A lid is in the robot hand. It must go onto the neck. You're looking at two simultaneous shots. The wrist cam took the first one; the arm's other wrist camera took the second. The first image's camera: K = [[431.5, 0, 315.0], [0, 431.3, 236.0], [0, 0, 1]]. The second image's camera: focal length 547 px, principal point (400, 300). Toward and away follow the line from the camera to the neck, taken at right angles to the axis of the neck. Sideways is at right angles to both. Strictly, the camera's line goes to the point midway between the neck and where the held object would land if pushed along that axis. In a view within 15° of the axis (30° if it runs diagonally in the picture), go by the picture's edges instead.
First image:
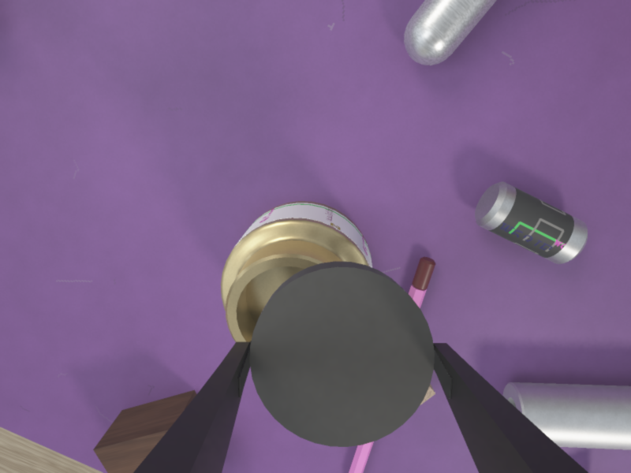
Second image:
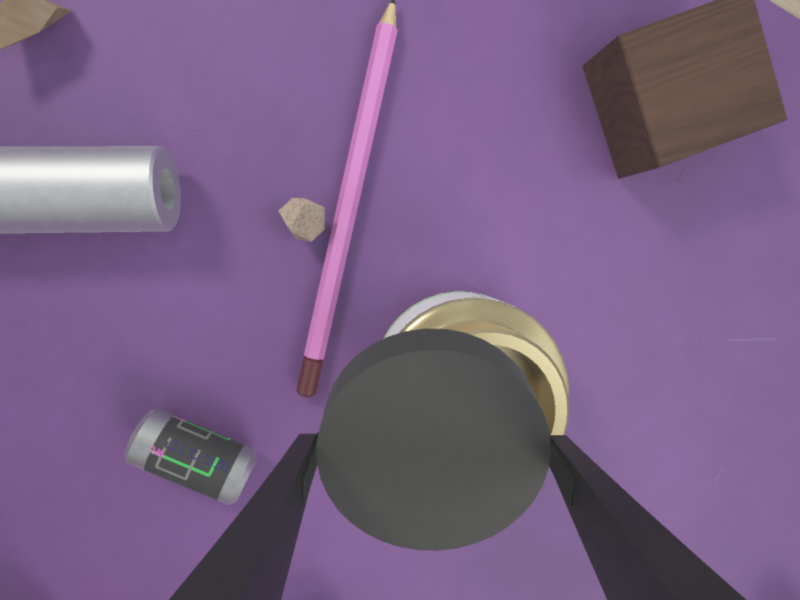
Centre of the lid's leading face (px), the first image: (339, 344)
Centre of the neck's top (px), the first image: (290, 317)
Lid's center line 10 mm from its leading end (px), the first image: (341, 354)
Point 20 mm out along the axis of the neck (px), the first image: (282, 347)
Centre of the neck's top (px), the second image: (487, 413)
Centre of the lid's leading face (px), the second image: (430, 427)
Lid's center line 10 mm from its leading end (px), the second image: (432, 449)
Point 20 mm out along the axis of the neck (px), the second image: (504, 436)
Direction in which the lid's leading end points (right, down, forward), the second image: [0.00, -0.32, 0.95]
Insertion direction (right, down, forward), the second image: [-0.07, -0.09, 0.99]
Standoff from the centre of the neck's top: 14.7 mm
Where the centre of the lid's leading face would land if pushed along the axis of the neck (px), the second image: (424, 410)
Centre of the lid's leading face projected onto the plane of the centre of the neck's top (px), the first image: (340, 322)
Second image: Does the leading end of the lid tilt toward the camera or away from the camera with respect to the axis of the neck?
Toward
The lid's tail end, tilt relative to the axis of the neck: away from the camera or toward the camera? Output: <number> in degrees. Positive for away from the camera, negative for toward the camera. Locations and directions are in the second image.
+10
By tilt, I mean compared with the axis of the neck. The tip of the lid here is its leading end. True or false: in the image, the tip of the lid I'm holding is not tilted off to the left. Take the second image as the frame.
True
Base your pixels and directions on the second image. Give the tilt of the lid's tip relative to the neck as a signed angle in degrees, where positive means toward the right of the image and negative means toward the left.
+10°
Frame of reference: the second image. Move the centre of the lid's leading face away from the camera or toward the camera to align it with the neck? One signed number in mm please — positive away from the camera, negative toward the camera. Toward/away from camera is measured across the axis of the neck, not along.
+10.0
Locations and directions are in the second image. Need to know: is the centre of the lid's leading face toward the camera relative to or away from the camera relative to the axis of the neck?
Toward
